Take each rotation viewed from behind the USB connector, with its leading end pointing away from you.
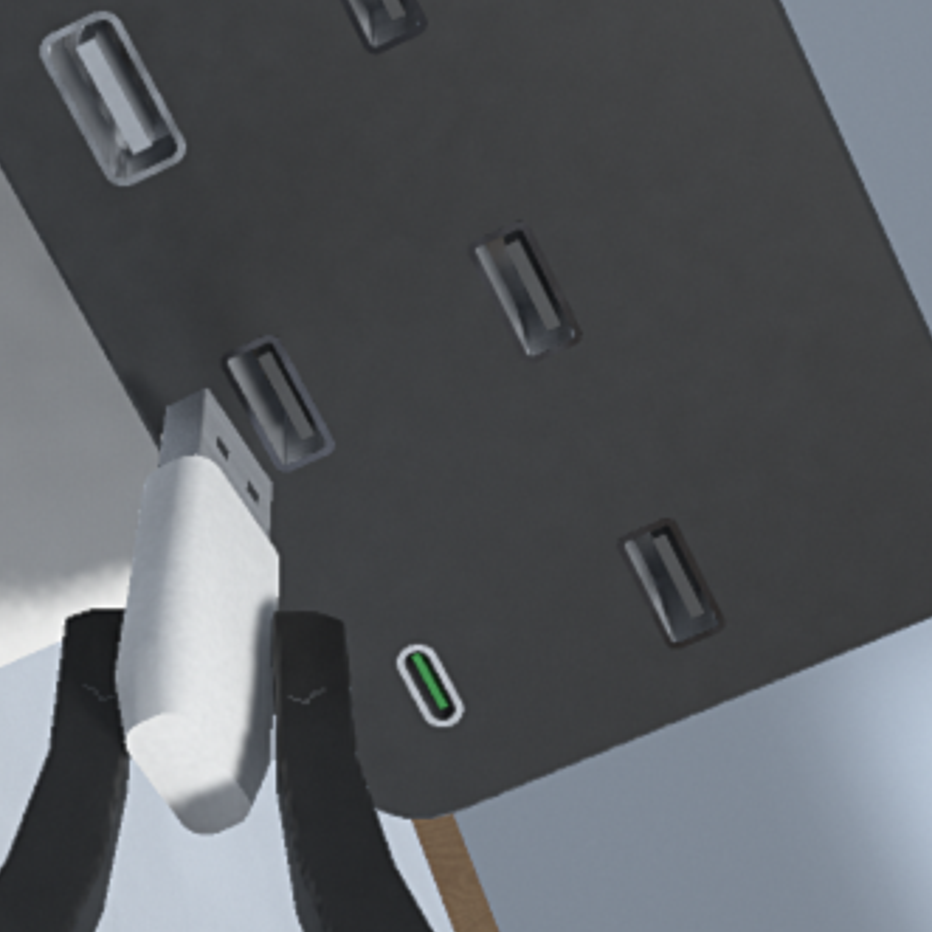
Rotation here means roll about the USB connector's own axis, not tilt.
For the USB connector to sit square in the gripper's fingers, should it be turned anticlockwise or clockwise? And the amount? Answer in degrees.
clockwise, 32 degrees
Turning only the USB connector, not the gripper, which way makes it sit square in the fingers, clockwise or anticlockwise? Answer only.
clockwise
